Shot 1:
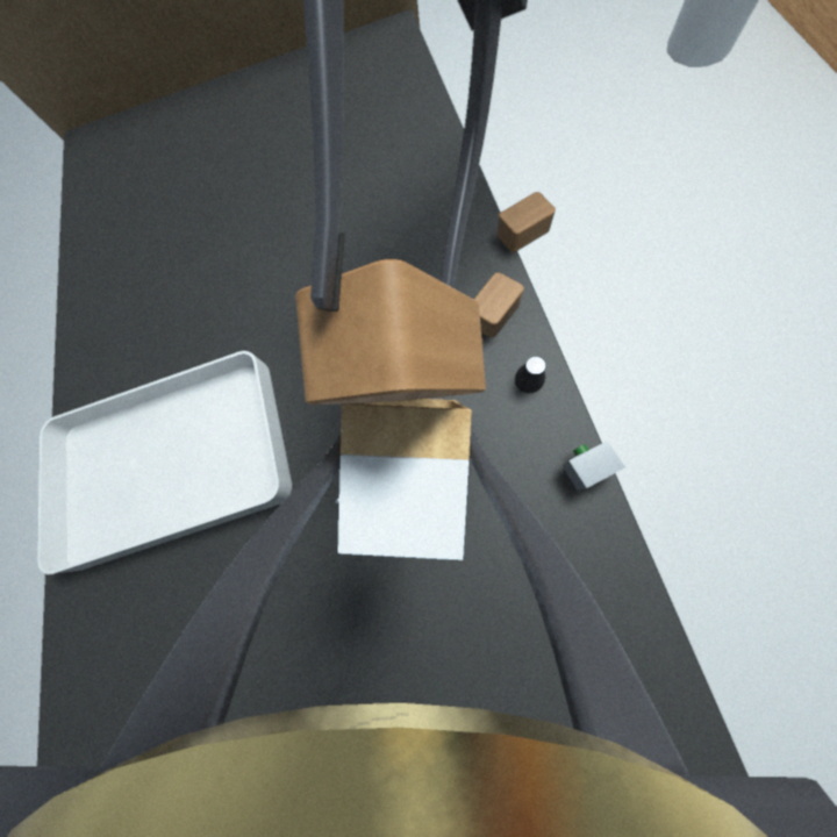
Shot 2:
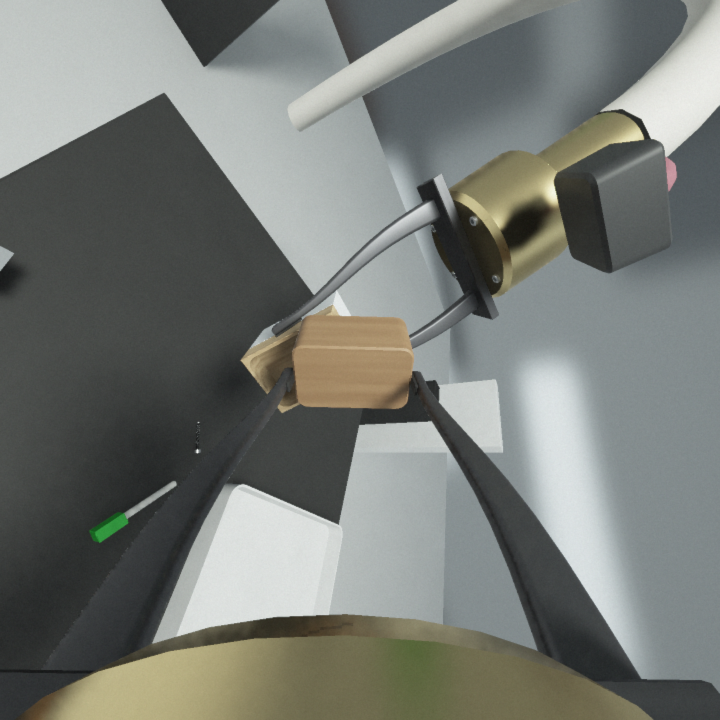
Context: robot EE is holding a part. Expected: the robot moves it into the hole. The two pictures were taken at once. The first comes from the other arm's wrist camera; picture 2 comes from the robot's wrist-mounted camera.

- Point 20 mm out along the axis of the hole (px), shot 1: (412, 348)
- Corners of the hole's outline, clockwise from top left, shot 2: (245, 361), (329, 317), (362, 372), (282, 409)
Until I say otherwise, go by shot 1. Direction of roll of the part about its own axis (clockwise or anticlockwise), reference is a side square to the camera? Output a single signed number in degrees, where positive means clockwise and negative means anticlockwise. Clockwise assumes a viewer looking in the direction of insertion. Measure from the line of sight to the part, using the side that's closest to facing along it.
+33.0
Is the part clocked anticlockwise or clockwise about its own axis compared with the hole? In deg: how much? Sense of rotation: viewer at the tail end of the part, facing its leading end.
Clockwise, 29.9°
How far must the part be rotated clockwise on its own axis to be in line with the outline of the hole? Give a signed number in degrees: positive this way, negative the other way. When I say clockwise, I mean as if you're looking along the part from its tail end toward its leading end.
-29.9
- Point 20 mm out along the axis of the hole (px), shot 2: (298, 385)
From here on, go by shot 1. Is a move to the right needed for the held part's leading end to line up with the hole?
Yes
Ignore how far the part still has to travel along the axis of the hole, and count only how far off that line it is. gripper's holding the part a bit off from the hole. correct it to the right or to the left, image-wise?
to the right
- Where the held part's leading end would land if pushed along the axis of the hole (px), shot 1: (404, 406)
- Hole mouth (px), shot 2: (304, 366)
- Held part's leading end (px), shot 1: (405, 397)
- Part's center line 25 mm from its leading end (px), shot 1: (397, 313)
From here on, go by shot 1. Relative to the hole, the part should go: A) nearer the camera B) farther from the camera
B
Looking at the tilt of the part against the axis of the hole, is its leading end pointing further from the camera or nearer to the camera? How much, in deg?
Nearer, 4.7°
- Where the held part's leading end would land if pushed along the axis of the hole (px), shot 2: (353, 343)
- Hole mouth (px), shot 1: (410, 401)
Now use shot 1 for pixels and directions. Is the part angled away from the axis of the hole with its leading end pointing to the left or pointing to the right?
Right
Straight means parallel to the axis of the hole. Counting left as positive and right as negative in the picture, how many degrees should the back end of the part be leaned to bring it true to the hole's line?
-7.5°
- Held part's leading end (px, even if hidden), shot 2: (353, 345)
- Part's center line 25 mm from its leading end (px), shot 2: (352, 374)
